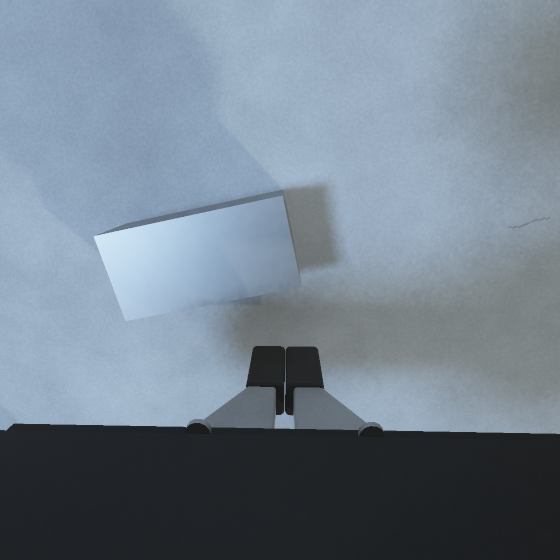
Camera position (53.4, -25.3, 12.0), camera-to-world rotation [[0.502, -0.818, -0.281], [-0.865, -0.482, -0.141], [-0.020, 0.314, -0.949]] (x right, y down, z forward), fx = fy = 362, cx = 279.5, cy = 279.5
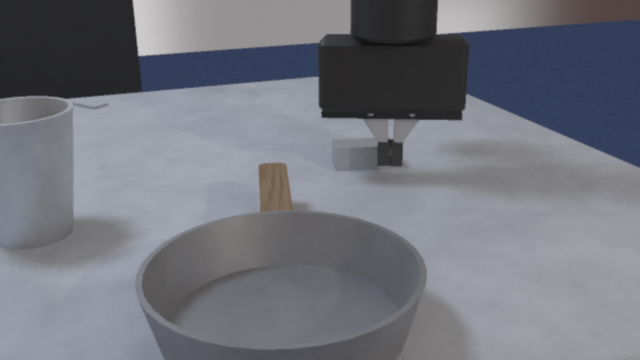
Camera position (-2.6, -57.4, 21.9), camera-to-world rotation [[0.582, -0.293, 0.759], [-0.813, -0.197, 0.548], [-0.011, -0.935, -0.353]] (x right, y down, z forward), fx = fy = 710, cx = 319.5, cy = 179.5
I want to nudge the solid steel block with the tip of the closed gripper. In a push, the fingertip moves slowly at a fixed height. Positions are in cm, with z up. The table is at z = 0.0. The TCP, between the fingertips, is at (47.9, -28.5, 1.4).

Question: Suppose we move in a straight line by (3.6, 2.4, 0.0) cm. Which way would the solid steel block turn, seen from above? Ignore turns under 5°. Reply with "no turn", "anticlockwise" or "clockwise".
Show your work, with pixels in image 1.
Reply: The push goes from (285, 359) to (276, 232).
In image 1, it goes mostly up.
The center of mass is at (207, 252).
The push's line passes right of the center of mass.
Pushing up, right of the center of mass, turns it counterclockwise.
Answer: anticlockwise

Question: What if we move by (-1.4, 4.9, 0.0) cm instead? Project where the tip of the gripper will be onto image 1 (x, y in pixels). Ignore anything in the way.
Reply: (135, 324)
